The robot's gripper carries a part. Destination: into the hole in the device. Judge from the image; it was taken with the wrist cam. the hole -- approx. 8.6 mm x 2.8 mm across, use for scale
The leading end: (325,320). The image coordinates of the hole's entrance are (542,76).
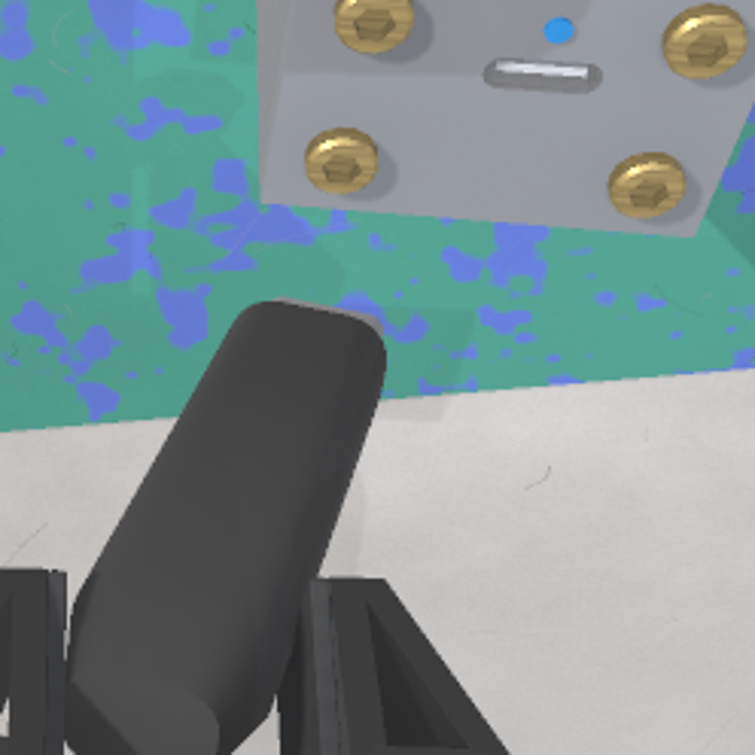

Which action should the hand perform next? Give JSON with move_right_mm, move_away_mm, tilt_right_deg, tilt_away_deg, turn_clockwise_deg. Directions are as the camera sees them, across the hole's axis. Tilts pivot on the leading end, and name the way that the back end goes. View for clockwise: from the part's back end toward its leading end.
{"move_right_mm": 17.1, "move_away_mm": -4.4, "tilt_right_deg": 9, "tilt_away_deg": 24, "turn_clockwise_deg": 2}

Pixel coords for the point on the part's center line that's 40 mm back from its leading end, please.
(185,625)

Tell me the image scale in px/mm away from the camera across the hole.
10.8

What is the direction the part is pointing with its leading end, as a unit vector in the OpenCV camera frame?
[0.32, -0.41, 0.85]

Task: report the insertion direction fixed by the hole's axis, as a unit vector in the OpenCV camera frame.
[0.08, -0.73, 0.67]

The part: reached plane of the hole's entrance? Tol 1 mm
No

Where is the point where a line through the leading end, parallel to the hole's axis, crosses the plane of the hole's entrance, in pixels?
(316,156)
